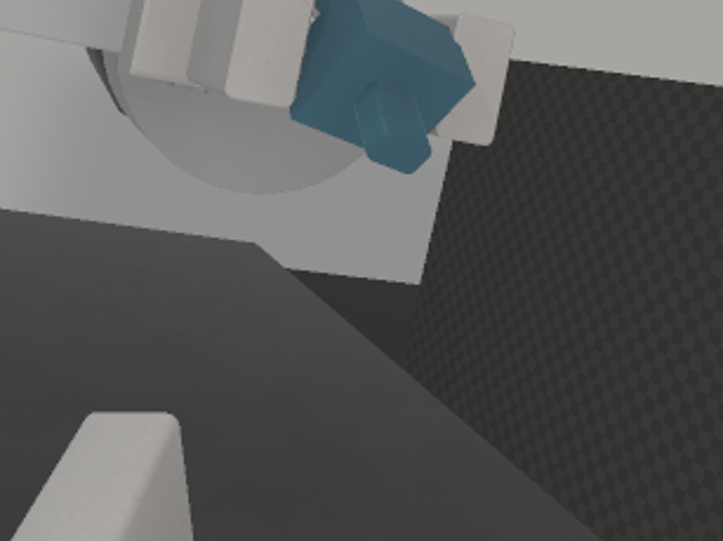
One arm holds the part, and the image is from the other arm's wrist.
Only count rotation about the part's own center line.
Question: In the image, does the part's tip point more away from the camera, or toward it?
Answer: Toward
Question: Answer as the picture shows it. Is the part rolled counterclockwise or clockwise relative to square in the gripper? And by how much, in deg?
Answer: 16° clockwise
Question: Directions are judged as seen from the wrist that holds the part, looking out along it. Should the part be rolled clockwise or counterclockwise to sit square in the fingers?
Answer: Clockwise
